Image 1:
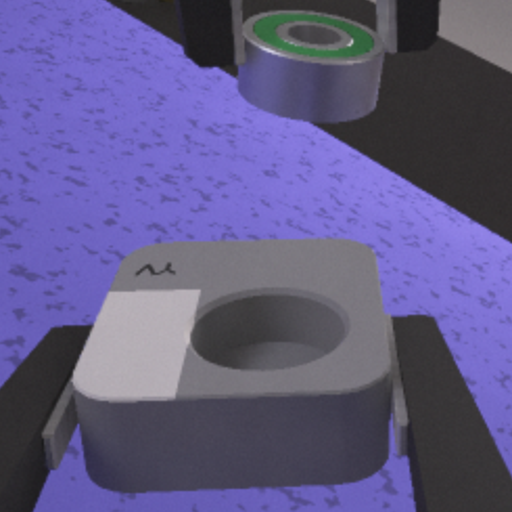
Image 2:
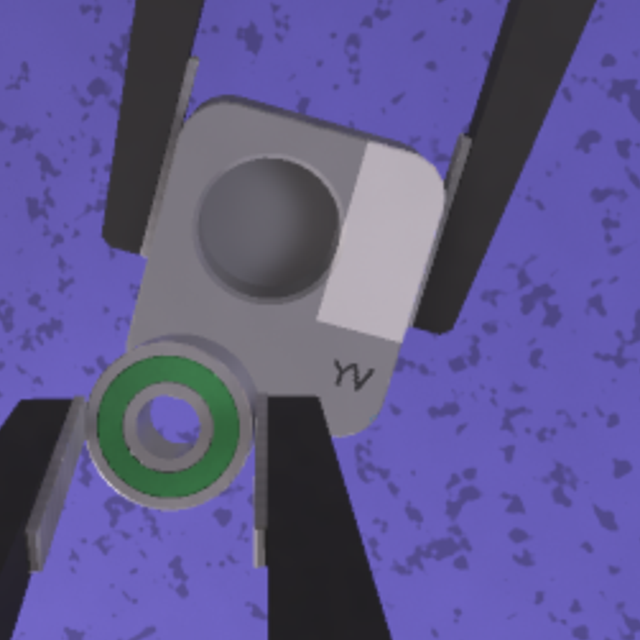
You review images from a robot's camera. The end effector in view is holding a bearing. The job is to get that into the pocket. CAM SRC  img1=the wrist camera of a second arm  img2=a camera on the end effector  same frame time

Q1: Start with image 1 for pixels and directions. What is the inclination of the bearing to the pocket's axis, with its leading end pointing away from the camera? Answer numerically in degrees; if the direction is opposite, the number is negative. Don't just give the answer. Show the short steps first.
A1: If it were straight, the bearing would be seen about 74° from end-on
It's seen about 67° from end-on
Its rear end leans 74 - 67 = 7° towards the camera, so its leading end points away from the camera
Answer: 7

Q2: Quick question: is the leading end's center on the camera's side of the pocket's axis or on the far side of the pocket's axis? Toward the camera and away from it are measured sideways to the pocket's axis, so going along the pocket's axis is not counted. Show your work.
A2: Leading end at [307, 92], pocket at [267, 325]
Gap along the axis ≈ 30.6 mm
Pushed straight in, it lands at [312, 258]
Its miss has a component of 65.2 px away from the camera
Scale that way ≈ 2.76 px/mm
Offset = 65.2 / 2.76 = 23.6 mm
Answer: far side

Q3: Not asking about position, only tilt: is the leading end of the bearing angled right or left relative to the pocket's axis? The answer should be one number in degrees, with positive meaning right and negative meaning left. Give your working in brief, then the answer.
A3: Leading end at [307, 92]
10 mm back along its center line: [314, 35]
If it were straight, that would be at [305, 32]
The difference has a component of 8.2 px right
At about 6.17 px/mm, that's 8.2 / 6.17 = 1.3 mm
Its rear end leans asin(1.3 / 10) = 7° that way, so its leading end points left
Answer: -7

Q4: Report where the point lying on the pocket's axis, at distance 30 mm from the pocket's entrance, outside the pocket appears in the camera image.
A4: [258, 143]

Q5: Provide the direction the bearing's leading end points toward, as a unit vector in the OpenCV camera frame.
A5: [-0.15, 0.85, 0.50]

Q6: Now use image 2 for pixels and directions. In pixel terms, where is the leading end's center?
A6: [180, 413]

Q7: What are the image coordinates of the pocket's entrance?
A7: [269, 230]

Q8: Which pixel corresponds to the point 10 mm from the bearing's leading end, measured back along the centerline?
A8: [167, 427]

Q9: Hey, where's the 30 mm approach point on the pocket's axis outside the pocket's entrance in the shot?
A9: [269, 269]

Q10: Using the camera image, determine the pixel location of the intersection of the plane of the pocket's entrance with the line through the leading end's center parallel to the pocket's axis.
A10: [194, 352]

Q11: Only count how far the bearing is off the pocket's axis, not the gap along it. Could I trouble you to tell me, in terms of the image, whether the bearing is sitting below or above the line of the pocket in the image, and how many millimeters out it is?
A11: Below, 21.1 mm

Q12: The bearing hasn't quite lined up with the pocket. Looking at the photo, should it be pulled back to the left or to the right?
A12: It should be pulled back to the right.

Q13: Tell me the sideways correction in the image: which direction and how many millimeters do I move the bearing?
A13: Right, 13.2 mm
